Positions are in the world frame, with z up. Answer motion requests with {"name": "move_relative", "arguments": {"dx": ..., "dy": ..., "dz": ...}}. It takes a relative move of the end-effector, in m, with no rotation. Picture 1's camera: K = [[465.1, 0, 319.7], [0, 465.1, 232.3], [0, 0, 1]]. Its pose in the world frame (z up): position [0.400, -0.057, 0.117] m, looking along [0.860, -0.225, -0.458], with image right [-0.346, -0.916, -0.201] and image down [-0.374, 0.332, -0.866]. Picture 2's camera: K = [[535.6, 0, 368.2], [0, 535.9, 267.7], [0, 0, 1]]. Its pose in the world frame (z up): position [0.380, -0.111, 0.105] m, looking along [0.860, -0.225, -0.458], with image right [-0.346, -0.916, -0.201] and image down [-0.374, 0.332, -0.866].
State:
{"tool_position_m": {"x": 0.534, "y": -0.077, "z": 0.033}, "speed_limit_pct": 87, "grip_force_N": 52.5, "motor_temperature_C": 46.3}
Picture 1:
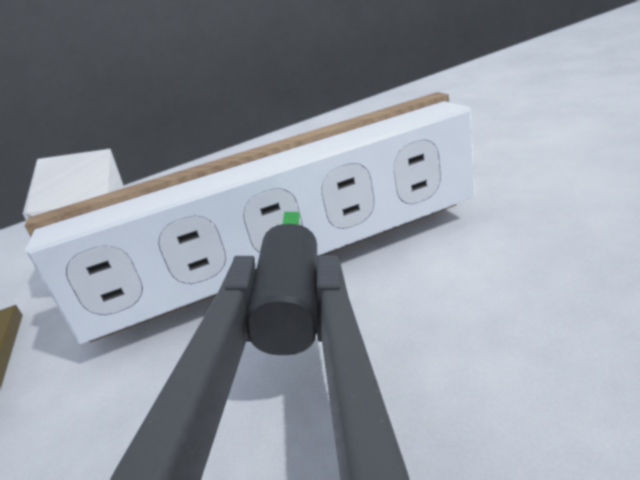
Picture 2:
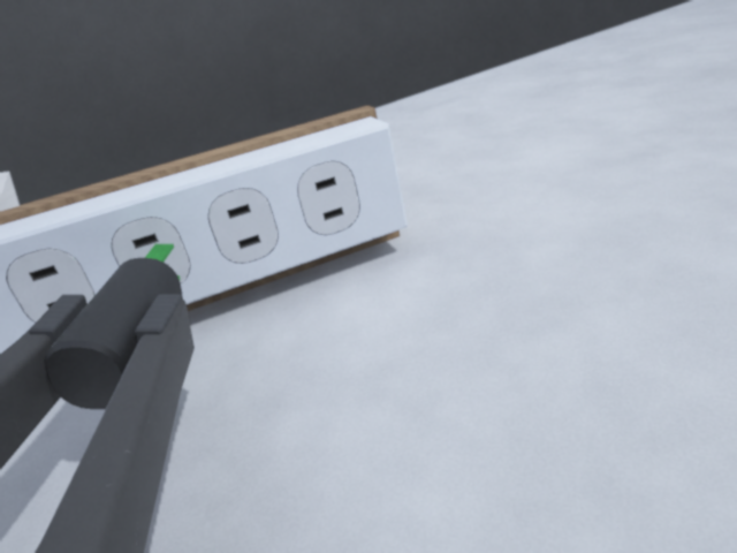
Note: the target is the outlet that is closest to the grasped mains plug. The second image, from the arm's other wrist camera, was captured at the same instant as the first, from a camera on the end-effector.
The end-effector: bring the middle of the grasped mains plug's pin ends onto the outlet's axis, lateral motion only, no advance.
{"name": "move_relative", "arguments": {"dx": 0.000, "dy": 0.006, "dz": 0.001}}
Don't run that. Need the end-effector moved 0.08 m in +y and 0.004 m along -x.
{"name": "move_relative", "arguments": {"dx": -0.004, "dy": 0.080, "dz": 0.000}}
